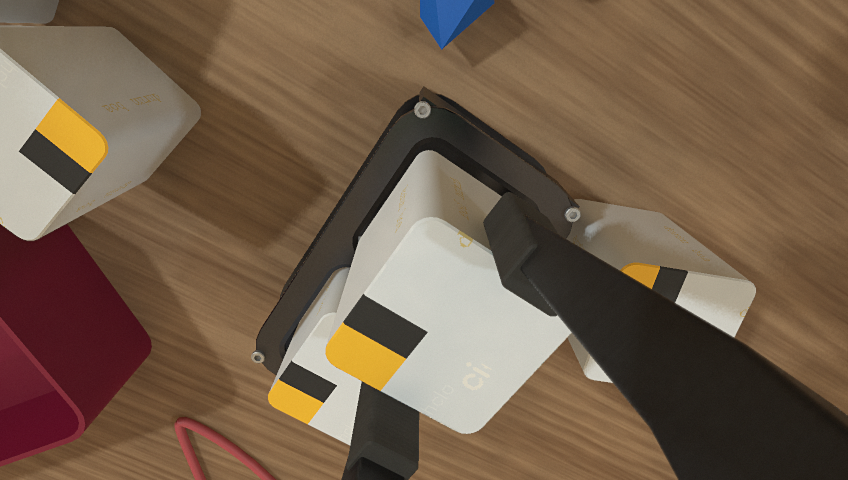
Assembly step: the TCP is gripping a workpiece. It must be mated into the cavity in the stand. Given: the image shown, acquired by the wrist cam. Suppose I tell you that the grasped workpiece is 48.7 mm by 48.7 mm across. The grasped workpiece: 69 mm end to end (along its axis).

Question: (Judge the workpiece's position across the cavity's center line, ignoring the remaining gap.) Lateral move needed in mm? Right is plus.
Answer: 1 mm
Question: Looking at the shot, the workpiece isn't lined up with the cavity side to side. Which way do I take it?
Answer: Right
